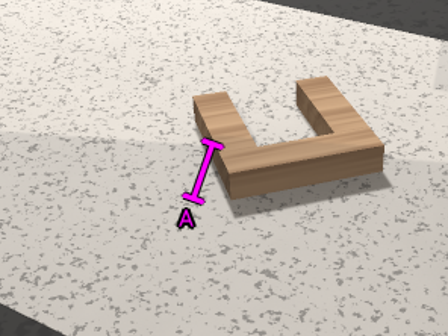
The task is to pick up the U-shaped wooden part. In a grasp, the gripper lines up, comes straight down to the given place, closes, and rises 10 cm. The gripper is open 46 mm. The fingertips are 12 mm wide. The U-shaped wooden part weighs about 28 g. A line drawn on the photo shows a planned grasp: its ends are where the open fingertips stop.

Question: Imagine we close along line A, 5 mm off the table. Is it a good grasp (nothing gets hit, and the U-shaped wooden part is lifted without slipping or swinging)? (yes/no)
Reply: no
